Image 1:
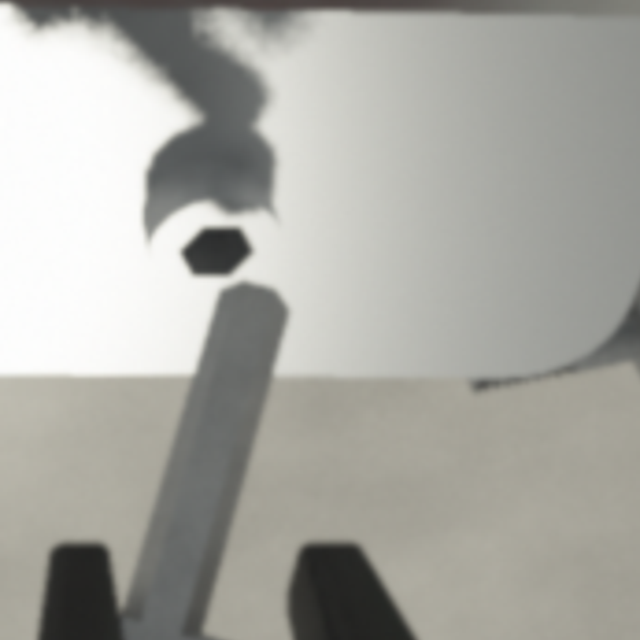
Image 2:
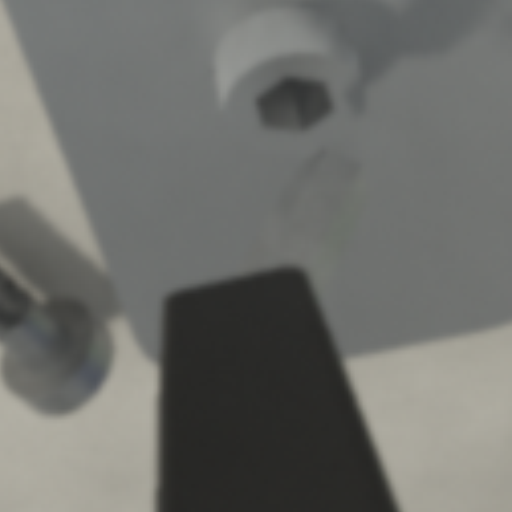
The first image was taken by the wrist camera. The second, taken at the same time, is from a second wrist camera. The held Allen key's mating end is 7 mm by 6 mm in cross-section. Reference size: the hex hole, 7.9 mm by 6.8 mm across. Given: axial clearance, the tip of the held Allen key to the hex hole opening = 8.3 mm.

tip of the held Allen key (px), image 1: [255, 295]
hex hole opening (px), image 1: [216, 251]
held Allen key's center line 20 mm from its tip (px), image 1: [201, 484]
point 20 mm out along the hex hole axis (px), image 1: [253, 397]
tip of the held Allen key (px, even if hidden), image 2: [334, 179]
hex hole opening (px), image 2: [294, 105]
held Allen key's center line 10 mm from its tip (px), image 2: [305, 234]
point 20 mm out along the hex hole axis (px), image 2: [334, 266]
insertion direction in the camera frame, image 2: [0.00, -0.63, 0.78]
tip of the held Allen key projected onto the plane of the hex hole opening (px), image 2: [317, 115]
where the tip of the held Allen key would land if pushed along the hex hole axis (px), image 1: [240, 238]
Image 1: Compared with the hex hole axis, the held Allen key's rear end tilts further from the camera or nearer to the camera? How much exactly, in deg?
further, 14 degrees
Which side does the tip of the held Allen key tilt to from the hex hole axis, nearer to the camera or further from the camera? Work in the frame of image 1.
nearer
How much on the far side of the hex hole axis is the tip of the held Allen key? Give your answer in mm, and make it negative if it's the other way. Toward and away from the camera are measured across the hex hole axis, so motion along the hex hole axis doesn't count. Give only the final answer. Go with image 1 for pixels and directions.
-1
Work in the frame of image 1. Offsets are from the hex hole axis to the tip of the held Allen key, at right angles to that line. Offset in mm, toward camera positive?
1 mm
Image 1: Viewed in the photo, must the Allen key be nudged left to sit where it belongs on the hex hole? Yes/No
Yes
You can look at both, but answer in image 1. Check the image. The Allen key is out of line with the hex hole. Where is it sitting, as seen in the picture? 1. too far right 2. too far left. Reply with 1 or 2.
1
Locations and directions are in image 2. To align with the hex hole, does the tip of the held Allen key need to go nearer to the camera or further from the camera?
nearer
